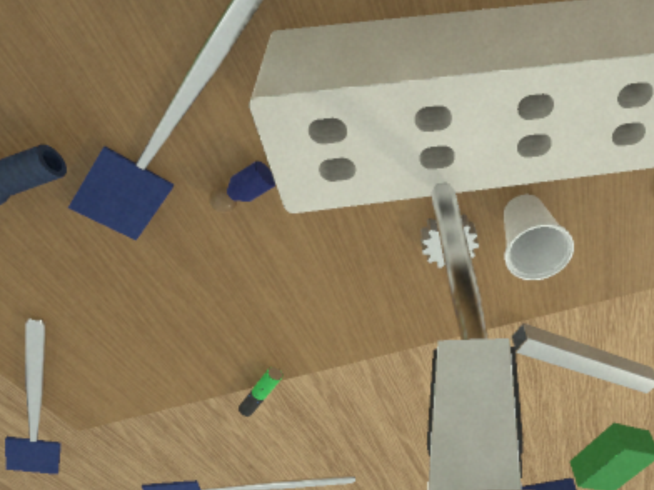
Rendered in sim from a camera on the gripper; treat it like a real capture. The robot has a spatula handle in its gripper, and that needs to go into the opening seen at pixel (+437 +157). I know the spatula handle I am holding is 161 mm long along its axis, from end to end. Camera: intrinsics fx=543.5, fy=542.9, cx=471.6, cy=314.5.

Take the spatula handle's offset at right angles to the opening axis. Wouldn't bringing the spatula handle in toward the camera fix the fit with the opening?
Yes
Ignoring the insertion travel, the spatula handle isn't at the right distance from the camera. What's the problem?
It's too far from the camera.
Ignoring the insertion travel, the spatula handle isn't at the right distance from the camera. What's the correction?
Bring it closer to the camera.
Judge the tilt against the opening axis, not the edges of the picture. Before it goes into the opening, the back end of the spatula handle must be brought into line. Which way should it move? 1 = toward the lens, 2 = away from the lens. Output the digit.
1
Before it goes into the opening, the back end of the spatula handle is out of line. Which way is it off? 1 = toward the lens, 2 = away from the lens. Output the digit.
2
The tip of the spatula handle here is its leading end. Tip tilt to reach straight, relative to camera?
2° away from the camera.
